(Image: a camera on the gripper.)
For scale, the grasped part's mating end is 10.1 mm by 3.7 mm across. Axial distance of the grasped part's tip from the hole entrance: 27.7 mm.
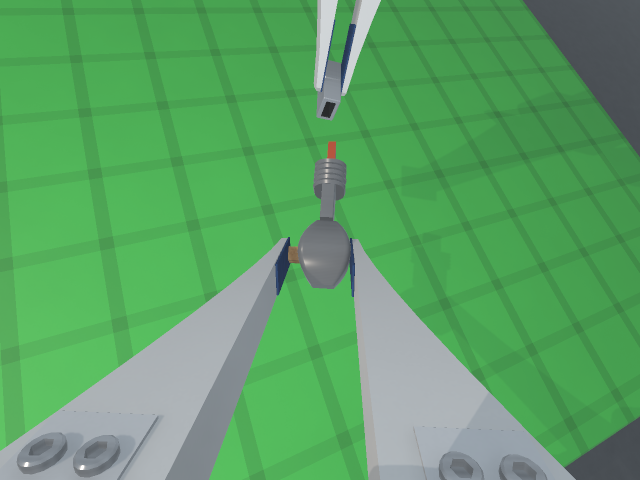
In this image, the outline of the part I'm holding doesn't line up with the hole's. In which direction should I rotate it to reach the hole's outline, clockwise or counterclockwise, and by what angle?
Clockwise, 17°.

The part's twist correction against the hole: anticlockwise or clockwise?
The twist correction is clockwise.

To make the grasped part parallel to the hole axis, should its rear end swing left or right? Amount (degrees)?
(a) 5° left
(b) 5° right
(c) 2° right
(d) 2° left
c

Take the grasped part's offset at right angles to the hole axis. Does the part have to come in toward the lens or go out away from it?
out

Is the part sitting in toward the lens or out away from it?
in

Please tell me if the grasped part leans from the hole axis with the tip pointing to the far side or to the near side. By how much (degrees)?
Near side, 3°

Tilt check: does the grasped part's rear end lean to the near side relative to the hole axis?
No

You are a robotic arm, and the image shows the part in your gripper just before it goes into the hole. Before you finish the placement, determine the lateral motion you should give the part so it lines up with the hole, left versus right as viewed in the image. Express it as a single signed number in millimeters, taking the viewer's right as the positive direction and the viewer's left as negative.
-3 mm

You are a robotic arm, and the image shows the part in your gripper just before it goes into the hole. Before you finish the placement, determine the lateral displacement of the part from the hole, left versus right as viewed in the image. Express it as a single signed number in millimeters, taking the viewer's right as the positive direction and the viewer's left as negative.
+3 mm
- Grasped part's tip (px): (332, 147)
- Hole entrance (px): (328, 109)
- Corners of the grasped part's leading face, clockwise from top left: (328, 141), (335, 141), (335, 152), (329, 152)
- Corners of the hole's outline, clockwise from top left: (326, 101), (335, 103), (329, 117), (321, 115)
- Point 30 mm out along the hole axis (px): (326, 157)
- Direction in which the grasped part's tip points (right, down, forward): [0.07, -0.95, 0.29]
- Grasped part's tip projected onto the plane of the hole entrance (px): (333, 102)
